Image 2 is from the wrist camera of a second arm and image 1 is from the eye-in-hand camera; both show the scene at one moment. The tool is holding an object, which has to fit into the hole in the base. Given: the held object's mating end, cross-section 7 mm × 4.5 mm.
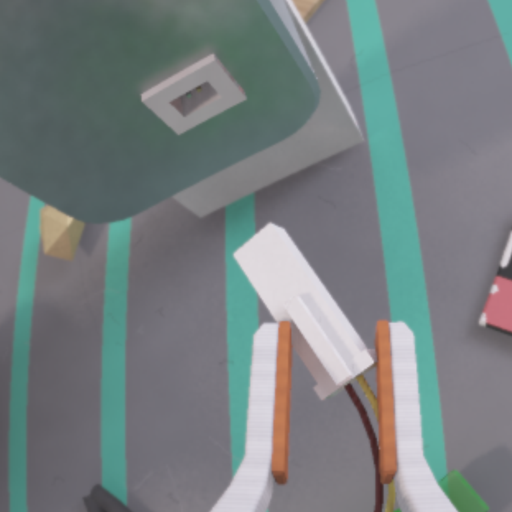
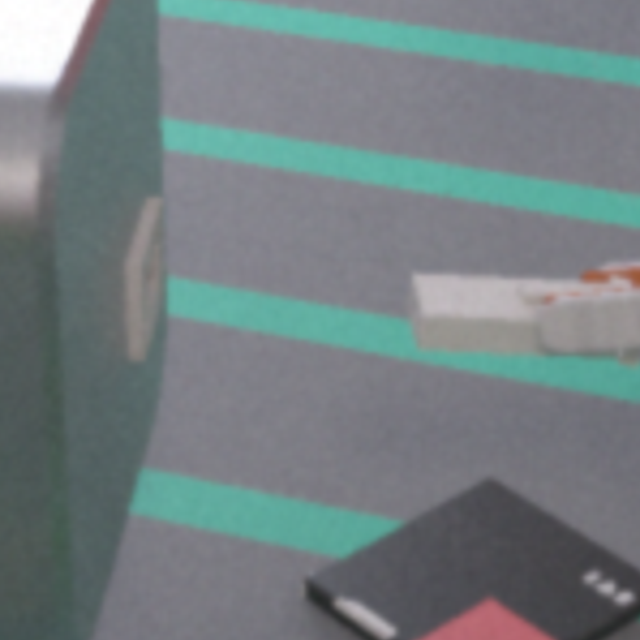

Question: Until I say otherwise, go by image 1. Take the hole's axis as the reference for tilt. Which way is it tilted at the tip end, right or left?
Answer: left
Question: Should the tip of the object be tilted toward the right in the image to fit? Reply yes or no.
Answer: yes
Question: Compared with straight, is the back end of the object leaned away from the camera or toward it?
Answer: Away from the camera
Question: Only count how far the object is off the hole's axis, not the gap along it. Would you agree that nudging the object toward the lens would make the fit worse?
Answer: No
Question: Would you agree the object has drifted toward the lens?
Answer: No
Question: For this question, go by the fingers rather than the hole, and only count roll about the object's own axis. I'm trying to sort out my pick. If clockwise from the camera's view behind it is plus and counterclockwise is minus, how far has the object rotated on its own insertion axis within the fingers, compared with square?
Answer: -22°
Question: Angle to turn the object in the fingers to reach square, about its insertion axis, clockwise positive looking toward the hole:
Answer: +22°
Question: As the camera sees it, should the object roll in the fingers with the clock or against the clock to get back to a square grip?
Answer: with the clock
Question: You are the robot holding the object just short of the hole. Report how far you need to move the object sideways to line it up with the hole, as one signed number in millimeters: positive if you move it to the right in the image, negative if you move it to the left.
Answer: -4.1 mm
